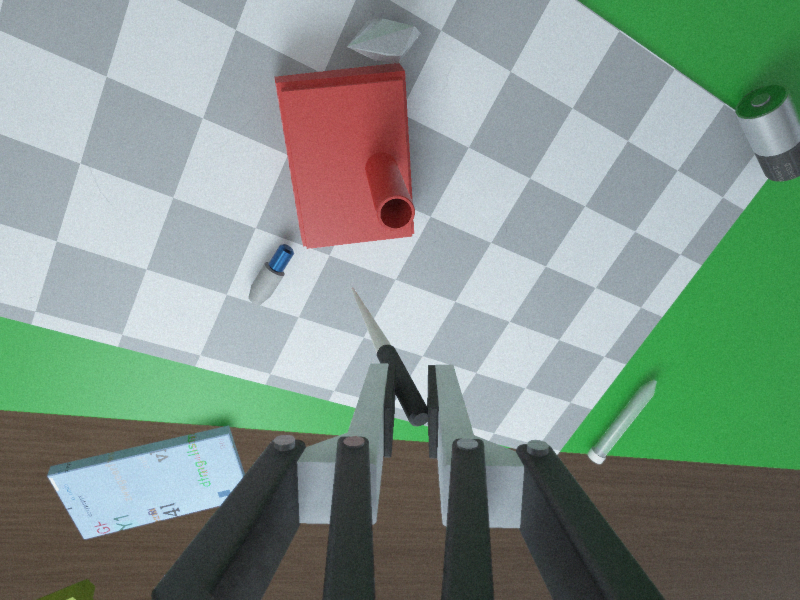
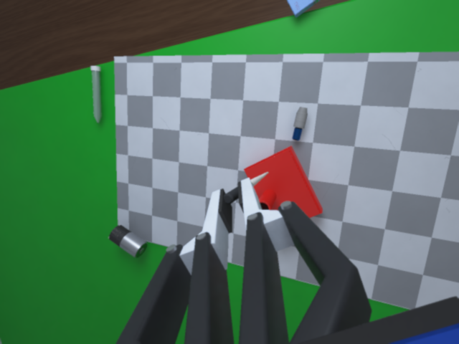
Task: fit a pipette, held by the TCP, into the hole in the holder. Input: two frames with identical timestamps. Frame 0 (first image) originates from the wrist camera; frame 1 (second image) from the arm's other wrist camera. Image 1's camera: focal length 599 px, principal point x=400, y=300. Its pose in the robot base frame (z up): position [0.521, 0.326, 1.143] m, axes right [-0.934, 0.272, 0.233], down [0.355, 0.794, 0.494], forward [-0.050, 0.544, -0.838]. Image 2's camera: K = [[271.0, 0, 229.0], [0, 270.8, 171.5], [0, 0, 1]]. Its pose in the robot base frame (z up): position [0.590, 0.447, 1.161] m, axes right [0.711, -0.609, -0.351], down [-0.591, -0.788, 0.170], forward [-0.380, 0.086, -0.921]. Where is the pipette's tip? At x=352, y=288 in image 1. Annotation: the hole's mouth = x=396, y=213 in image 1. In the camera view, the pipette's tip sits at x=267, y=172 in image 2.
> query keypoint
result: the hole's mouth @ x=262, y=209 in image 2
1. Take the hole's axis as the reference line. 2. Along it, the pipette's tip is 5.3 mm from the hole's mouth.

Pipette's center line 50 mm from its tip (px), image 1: x=389, y=359
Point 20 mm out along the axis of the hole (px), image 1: x=403, y=235
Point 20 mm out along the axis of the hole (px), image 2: x=258, y=215
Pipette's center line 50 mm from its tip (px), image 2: x=246, y=186
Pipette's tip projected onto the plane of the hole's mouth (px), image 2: x=268, y=171
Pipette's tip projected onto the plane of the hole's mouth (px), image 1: x=351, y=282
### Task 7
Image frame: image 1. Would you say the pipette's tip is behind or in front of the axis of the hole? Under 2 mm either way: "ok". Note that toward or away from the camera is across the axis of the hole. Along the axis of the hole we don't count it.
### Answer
Behind
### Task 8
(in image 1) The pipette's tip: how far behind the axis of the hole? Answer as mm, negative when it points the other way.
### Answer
25.6
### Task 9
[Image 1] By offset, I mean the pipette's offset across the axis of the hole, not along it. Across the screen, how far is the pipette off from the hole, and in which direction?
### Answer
22.9 mm to the left
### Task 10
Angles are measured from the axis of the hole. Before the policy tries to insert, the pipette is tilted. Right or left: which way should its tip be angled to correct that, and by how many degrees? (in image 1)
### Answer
Right, 10 degrees
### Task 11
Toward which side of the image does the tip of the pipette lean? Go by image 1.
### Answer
Left
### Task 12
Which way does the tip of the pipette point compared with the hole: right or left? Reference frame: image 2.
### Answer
Right
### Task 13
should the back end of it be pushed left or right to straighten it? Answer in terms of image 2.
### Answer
right
